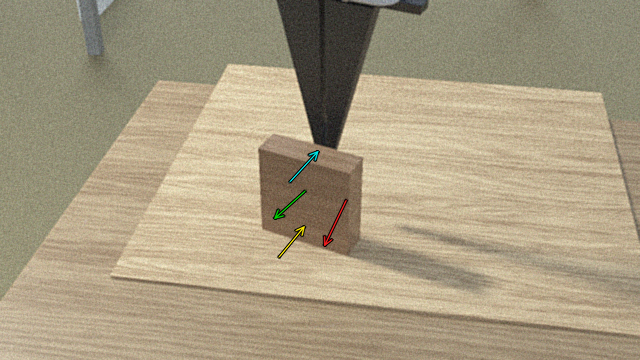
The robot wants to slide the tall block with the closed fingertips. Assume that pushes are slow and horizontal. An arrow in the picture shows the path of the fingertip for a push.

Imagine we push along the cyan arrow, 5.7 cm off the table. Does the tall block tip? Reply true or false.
true

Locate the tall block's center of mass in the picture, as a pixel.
(310, 194)
